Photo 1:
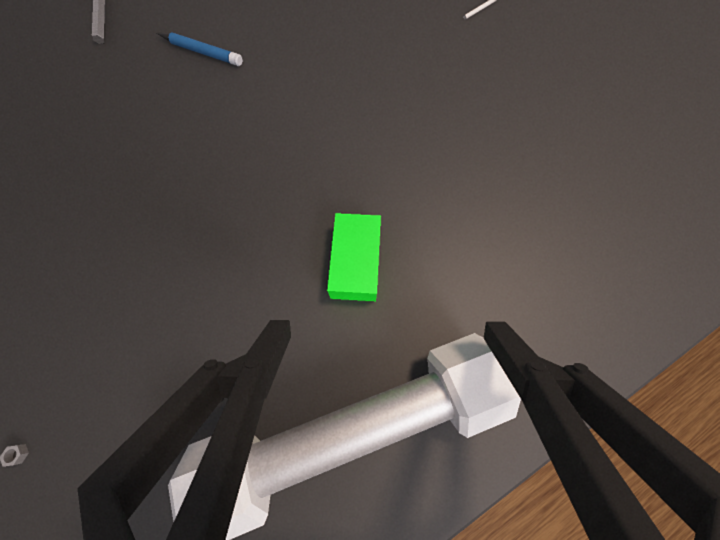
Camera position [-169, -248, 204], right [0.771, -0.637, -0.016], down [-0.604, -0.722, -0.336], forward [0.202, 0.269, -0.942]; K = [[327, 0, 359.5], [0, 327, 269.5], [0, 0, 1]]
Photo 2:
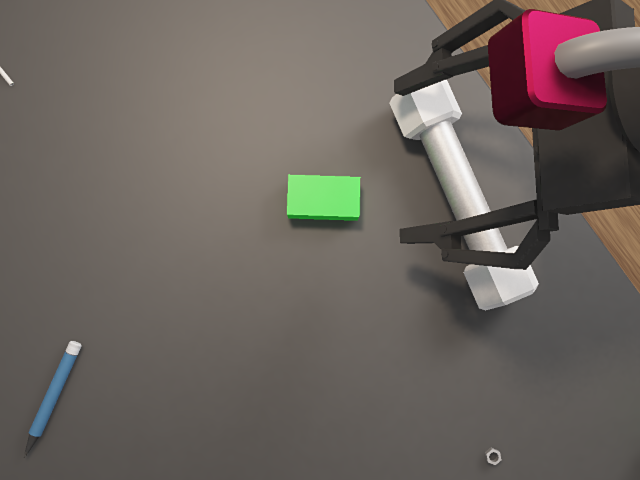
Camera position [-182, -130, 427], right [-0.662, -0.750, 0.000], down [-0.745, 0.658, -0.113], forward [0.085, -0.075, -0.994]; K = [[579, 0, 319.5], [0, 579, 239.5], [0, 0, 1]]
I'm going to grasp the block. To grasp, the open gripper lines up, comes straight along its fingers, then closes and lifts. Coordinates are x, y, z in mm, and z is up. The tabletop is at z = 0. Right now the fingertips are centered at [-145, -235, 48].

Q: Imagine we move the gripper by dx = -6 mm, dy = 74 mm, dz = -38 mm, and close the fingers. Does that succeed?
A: No

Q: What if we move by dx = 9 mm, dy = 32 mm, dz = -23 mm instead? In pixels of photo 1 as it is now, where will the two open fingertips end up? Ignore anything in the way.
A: [280, 282] and [440, 283]

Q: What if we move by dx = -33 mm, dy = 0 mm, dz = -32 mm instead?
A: [254, 376] and [422, 378]

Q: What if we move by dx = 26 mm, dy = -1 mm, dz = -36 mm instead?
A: [340, 312] and [495, 313]
